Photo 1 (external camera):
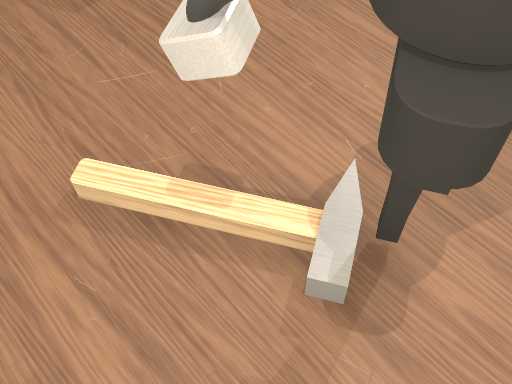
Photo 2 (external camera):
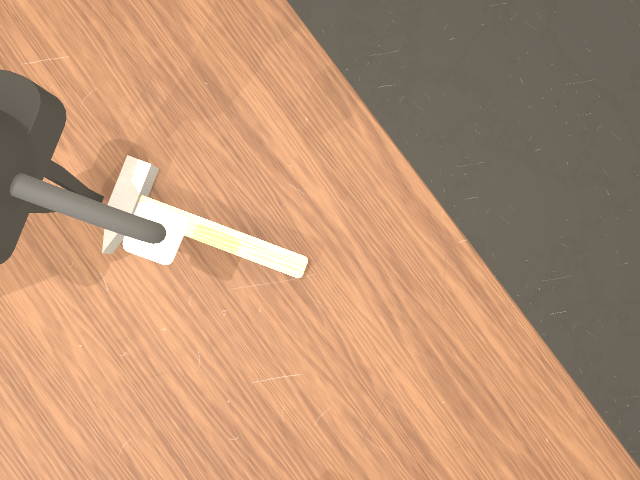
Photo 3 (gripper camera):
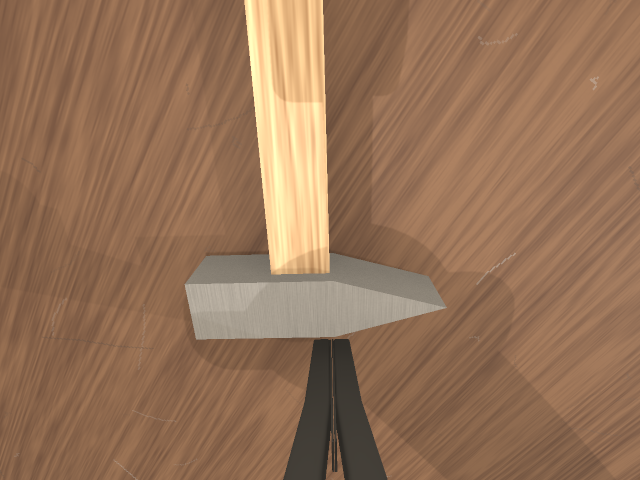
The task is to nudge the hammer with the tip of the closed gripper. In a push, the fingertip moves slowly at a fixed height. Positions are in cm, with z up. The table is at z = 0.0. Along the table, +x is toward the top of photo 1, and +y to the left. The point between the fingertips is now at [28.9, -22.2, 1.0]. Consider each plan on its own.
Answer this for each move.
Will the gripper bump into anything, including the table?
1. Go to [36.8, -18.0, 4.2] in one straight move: Yes.
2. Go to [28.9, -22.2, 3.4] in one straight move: No.
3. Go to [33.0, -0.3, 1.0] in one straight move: Yes.
